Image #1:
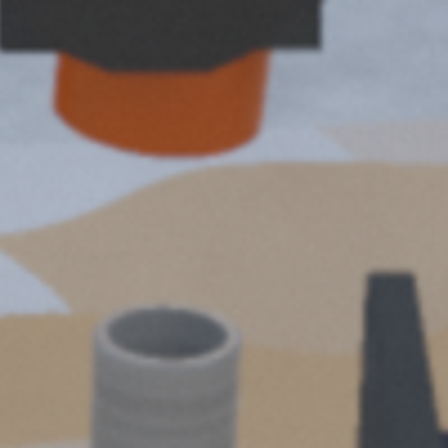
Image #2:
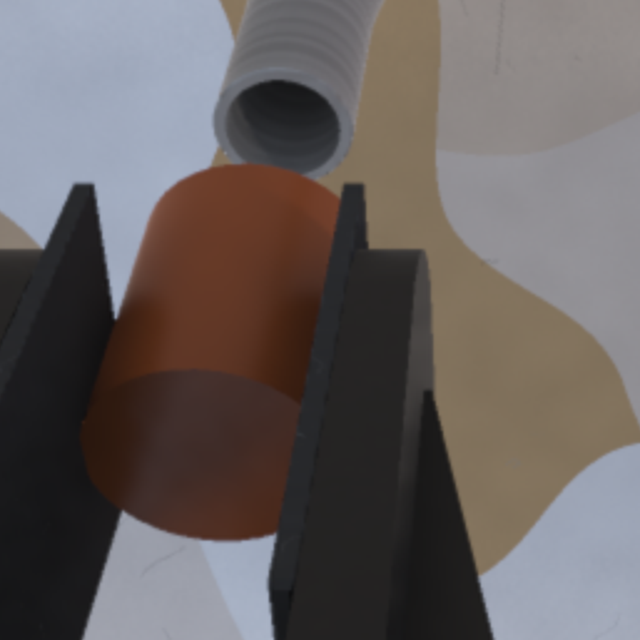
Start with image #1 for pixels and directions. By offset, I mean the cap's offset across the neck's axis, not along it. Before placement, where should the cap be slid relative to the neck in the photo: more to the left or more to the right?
It should be slid more to the right.

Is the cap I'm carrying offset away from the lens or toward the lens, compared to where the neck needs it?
It's offset away from the lens.

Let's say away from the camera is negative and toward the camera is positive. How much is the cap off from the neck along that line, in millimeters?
-1 mm

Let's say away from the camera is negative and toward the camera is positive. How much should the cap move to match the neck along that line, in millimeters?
+1 mm

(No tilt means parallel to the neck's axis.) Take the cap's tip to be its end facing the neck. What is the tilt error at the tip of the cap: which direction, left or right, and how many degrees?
Left, 5°

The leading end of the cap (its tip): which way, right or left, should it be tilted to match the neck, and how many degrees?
Right, 5°

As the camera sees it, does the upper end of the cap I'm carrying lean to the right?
Yes
